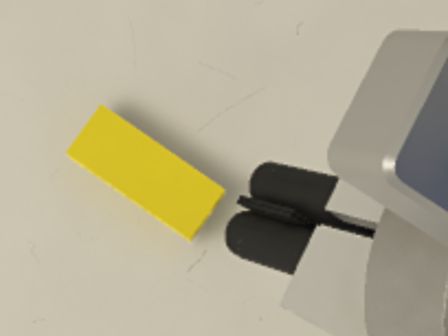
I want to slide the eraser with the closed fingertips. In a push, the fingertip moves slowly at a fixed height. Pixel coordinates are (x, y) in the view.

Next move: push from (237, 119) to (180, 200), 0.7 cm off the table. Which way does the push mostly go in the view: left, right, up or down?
down

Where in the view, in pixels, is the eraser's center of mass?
(146, 173)

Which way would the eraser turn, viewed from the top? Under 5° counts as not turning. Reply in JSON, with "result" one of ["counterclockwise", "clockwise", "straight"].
{"result": "clockwise"}
